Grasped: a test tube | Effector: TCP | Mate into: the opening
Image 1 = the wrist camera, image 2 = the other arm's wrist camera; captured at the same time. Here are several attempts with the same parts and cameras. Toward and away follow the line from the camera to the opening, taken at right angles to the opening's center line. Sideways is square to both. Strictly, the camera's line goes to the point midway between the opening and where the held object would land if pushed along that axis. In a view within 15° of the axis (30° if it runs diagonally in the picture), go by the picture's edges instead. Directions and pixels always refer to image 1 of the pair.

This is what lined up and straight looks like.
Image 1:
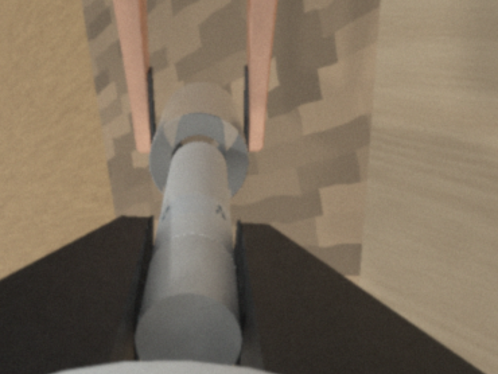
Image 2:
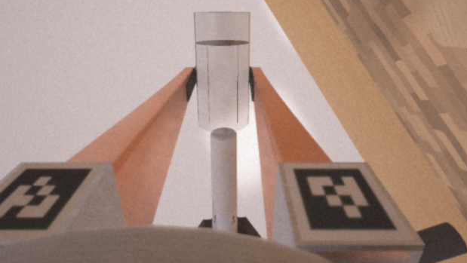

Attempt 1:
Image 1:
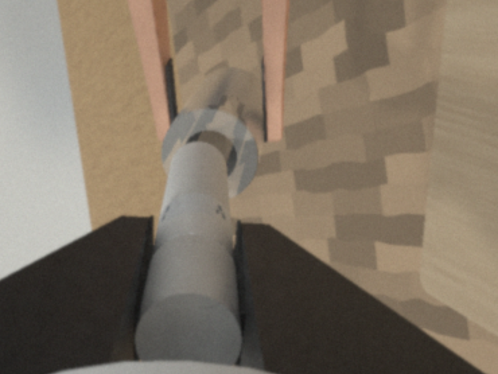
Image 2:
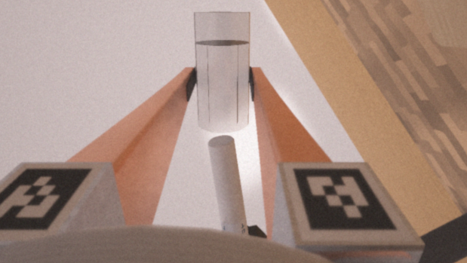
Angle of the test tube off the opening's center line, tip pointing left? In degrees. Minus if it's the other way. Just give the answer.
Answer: +5
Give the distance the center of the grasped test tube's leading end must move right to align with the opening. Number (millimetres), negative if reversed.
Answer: +1.7
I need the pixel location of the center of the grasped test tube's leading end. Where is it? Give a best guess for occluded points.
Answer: (198, 168)
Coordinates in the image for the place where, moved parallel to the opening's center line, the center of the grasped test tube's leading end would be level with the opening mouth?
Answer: (204, 156)
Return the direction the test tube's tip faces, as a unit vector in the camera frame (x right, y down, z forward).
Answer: [-0.02, -0.33, 0.94]

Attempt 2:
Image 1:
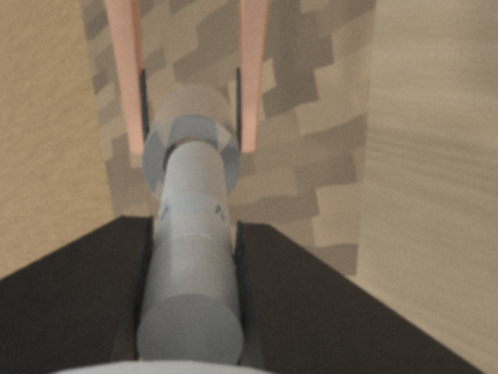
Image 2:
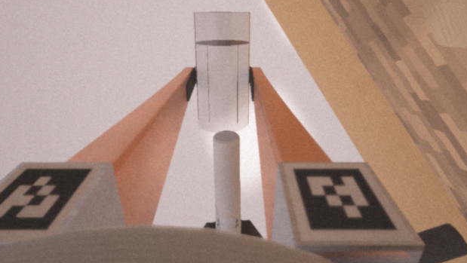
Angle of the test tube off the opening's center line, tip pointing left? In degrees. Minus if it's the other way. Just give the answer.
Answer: +1
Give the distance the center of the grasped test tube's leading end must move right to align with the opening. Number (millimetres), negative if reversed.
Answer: -1.6
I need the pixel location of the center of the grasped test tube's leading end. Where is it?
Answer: (195, 168)
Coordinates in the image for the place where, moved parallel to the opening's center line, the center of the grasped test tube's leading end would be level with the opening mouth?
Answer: (196, 160)
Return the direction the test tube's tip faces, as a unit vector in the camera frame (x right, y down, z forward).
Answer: [-0.03, -0.34, 0.94]

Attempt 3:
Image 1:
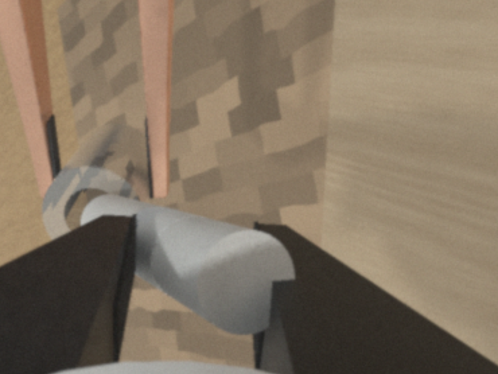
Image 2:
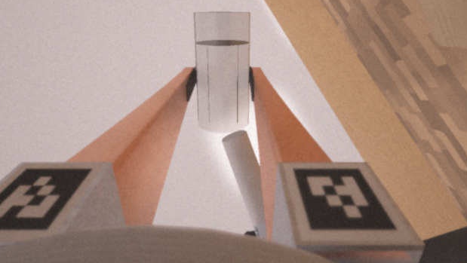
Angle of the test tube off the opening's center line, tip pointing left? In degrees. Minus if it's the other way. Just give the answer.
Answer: +12
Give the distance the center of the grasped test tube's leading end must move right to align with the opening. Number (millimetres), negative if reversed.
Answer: -5.2
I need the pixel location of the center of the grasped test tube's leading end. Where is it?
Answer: (108, 222)
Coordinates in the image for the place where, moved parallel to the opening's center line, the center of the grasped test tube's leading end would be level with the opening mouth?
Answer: (112, 213)
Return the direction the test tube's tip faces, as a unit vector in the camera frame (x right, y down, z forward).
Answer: [-0.37, -0.09, 0.93]

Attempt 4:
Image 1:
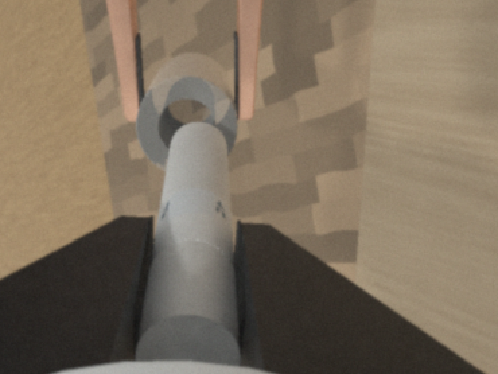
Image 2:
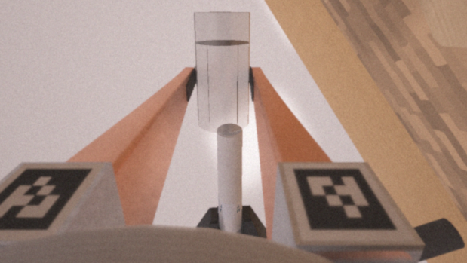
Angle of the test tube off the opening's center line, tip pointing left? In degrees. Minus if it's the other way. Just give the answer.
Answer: 0
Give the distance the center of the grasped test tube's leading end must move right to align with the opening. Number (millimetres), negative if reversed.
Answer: -3.5
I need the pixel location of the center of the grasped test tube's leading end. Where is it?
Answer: (198, 148)
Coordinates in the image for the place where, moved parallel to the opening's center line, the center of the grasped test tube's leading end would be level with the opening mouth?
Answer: (199, 143)
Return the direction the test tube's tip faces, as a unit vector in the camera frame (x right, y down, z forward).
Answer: [-0.02, -0.42, 0.91]

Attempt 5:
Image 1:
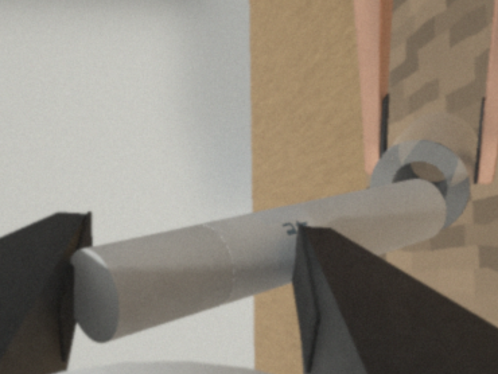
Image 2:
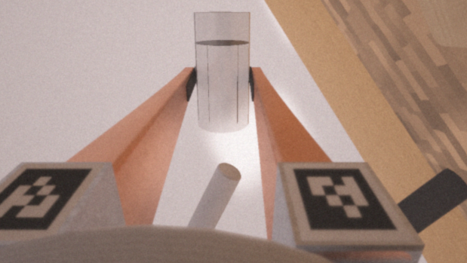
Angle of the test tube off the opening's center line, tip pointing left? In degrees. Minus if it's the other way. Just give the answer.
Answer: -26
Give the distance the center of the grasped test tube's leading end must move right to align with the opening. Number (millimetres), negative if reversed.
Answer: -3.8
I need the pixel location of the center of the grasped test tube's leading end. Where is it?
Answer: (420, 209)
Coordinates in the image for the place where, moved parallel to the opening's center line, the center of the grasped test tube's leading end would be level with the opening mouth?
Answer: (432, 183)
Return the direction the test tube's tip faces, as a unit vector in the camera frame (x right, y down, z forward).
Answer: [0.73, -0.16, 0.67]
